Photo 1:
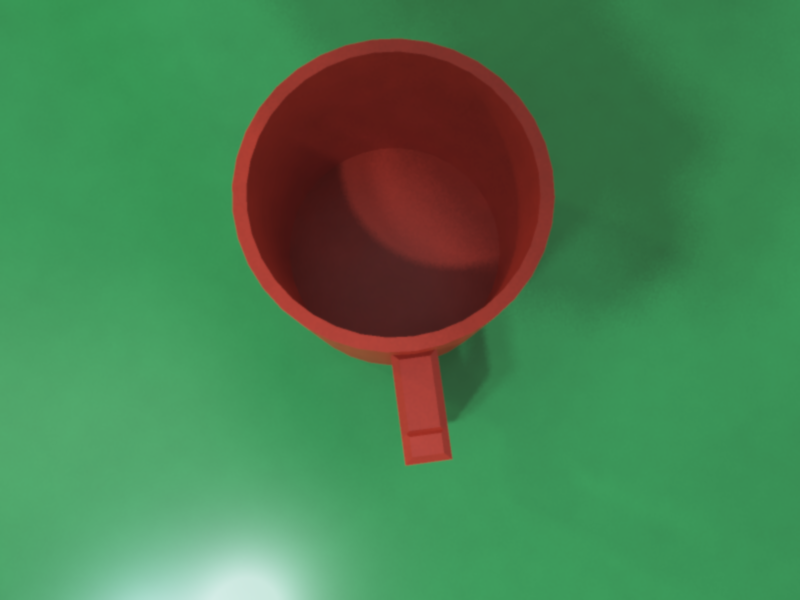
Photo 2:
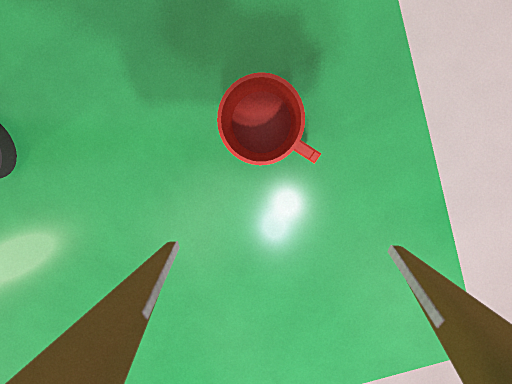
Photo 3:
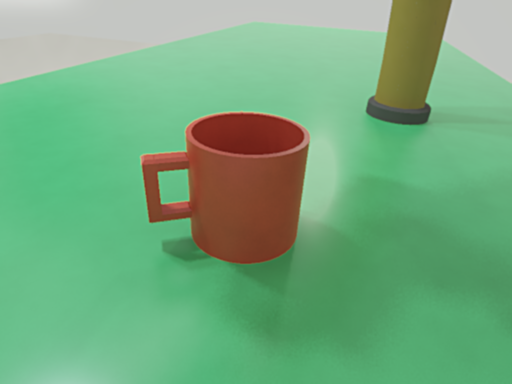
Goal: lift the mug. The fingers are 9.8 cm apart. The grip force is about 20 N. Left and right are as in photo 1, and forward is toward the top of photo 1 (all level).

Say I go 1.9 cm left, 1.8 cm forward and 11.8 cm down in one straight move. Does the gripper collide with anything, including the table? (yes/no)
no
